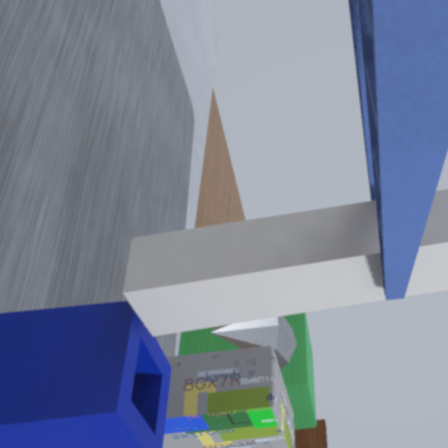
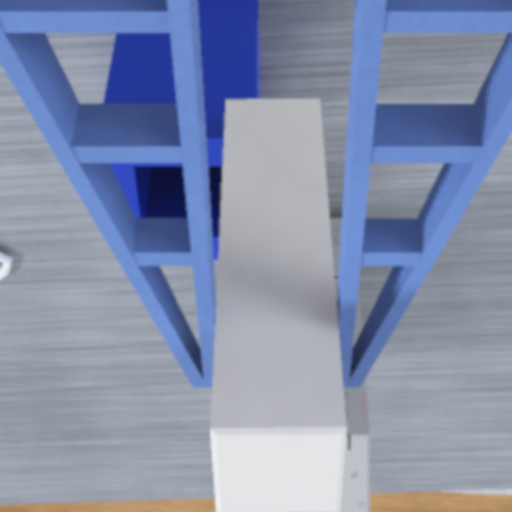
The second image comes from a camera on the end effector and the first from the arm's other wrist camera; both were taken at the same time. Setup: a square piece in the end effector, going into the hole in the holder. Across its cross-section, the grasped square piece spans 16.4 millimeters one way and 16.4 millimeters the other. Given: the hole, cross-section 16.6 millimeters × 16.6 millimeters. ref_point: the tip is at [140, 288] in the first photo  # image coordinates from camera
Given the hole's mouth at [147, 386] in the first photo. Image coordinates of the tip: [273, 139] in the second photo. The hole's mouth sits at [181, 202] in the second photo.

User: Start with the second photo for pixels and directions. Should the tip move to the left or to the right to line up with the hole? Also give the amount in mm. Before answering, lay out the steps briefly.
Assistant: Tip at [273, 139], hole at [181, 202]
Gap along the axis ≈ 0.8 mm
Pushed straight in, it lands at [273, 137]
Its miss has a component of 87.9 px to the right
Scale that way ≈ 5.38 px/mm
Offset = 87.9 / 5.38 = 16.3 mm
Answer: 16.3 mm left
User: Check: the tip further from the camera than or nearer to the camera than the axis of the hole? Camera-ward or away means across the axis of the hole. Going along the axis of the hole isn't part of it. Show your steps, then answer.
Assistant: The second photo: tip at [273, 139], hole at [181, 202]
The first photo: tip at [140, 288], hole at [147, 386]
Let g be the gap along the axis, d the offset away from the second photo's camera, and s the offset to the right in the second photo
s ≈ 16.3 mm
In the second photo it looks -12.8 mm out along the axis: 0.62 g + 0.78 d - 0.05 s = -12.8
In the first photo it looks -0.1 mm out along the axis: 0.95 g + 0.25 d + 0.19 s = -0.1
Solving: g = 0.9 mm, d = -16.0 mm
Answer: Nearer
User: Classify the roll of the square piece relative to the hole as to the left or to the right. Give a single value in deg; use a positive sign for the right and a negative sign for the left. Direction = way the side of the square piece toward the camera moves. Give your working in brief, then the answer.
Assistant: Across its tip, its midline runs from [230, 140] to [315, 139]
Matched to the hole, that would run from [230, 139] to [315, 139]
So it's rolled about 0°
Answer: 0
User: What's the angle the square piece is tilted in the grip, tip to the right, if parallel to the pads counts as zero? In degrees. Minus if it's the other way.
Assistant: -1
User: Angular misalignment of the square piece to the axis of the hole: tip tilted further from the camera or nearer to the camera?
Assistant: Further
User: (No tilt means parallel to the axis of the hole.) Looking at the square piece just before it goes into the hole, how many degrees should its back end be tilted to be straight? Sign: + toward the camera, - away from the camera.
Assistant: -4°
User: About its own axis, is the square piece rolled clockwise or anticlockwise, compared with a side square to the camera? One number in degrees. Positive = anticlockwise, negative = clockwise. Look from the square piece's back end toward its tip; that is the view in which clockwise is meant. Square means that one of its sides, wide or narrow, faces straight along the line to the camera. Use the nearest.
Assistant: -1
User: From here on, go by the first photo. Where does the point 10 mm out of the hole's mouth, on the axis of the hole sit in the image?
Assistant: [191, 381]
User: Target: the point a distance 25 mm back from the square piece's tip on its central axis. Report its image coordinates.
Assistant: [247, 271]
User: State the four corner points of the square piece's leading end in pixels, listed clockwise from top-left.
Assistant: [130, 241], [156, 283], [149, 333], [121, 292]
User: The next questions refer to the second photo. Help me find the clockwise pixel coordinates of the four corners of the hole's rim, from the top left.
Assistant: [133, 166], [223, 166], [226, 236], [142, 236]
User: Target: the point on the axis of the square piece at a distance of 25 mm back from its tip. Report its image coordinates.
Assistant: [274, 221]
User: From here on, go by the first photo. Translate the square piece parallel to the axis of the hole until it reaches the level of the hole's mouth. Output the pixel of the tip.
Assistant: [136, 288]
